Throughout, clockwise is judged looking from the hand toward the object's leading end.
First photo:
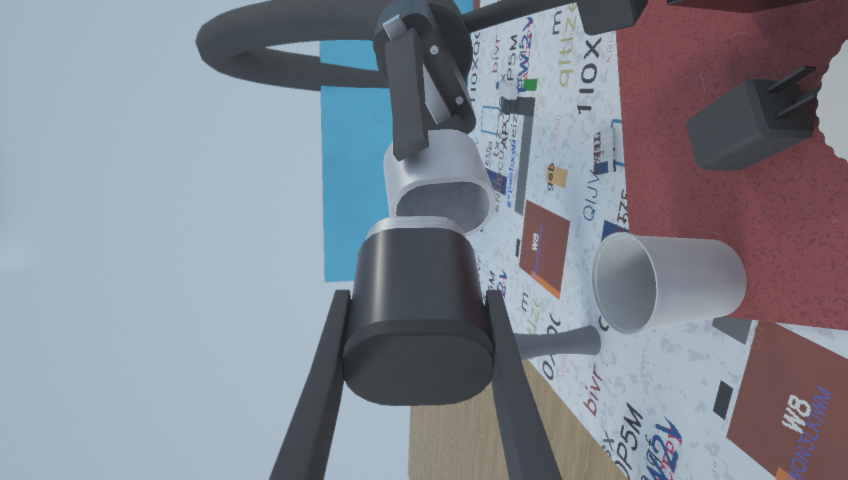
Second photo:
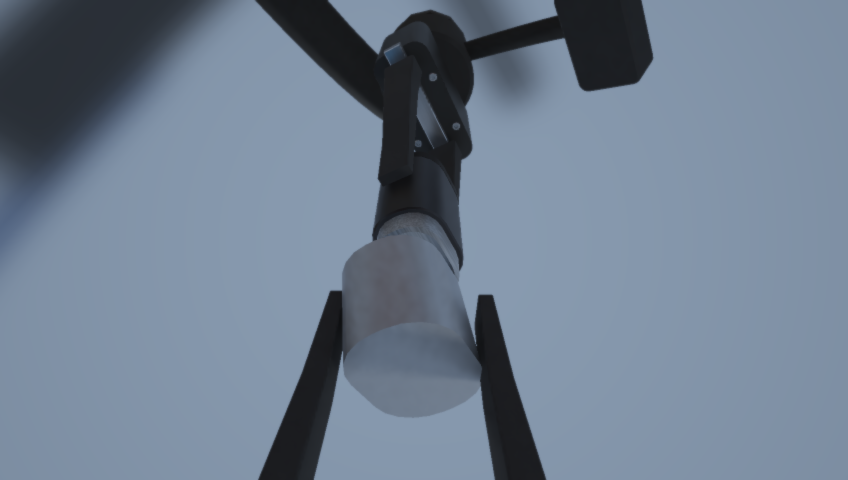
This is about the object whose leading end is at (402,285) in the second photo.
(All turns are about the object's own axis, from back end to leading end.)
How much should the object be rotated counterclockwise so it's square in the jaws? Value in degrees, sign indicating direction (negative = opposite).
-27
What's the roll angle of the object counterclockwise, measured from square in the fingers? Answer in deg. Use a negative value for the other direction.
27
